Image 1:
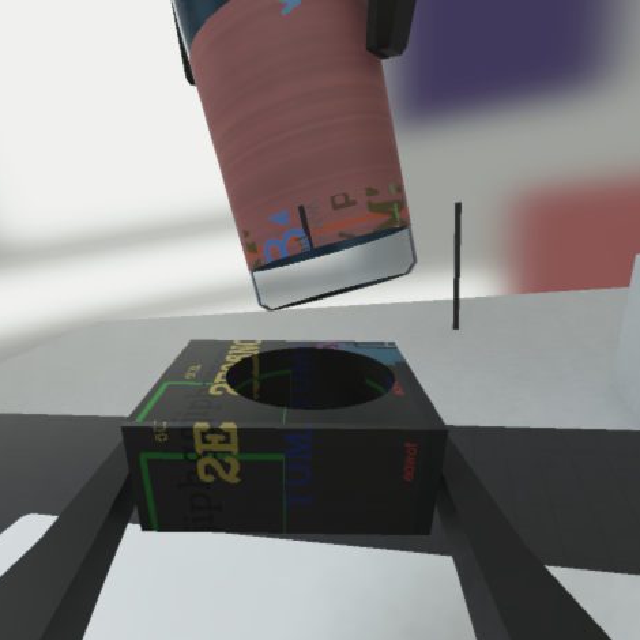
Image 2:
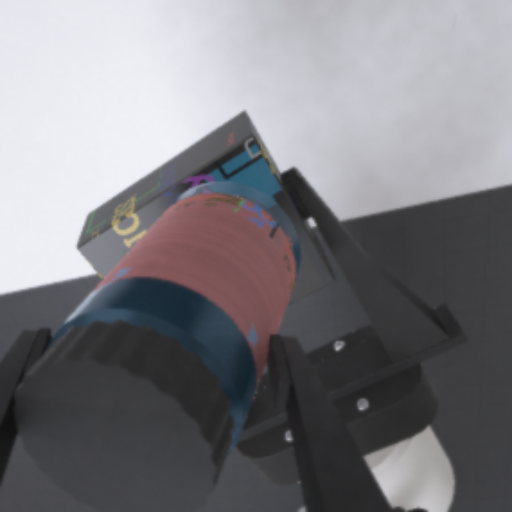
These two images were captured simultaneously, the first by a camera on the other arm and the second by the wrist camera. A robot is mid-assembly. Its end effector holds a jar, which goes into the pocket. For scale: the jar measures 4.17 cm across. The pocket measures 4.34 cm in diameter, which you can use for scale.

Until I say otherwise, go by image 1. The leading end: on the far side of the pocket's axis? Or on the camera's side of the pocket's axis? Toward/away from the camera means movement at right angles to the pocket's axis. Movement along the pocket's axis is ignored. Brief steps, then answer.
Image 1: leading end at x=337, y=292, pocket at x=310, y=373
Image 2: leading end at x=229, y=249, pocket at x=222, y=257
Let g be the gap along the axis, d the offset away from image 1's camera, and s the offset to the right in image 1
s ≈ 6.5 mm
In image 1 it looks 21.2 mm out along the axis: 0.93 g + 0.36 d - 0.01 s = 21.2
In image 2 it looks -1.9 mm out along the axis: 0.46 g - 0.82 d - 0.34 s = -1.9
Solving: g = 18.9 mm, d = 10.2 mm
Final answer: Far side

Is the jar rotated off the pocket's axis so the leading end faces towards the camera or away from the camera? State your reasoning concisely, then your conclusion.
If it were straight, the jar would be seen about 79° from end-on
It's seen about 88° from end-on
Its back end leans 88 - 79 = 9° away from the camera, so its leading end points towards the camera
Final answer: Towards

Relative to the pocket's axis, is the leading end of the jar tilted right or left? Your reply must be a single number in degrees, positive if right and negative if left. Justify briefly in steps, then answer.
Leading end at x=337, y=292
50 mm back along its center line: x=287, y=74
If it were straight, that would be at x=348, y=50
The difference has a component of 61.8 px left
At about 4.54 px/mm, that's 61.8 / 4.54 = 13.6 mm
Its back end leans asin(13.6 / 50) = 16° that way, so its leading end points right
Final answer: 16
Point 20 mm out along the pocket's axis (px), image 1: x=311, y=295
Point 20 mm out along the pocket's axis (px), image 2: x=225, y=288
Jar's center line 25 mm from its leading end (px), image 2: x=203, y=292
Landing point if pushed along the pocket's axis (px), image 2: x=225, y=223
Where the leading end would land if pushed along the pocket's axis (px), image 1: x=334, y=360

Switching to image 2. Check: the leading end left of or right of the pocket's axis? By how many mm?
2.3 mm right

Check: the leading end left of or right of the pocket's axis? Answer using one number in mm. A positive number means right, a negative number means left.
2.3

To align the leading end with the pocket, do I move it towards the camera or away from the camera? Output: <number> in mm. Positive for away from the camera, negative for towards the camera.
11.8

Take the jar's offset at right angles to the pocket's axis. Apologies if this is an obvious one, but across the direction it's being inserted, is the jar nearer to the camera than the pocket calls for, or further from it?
nearer
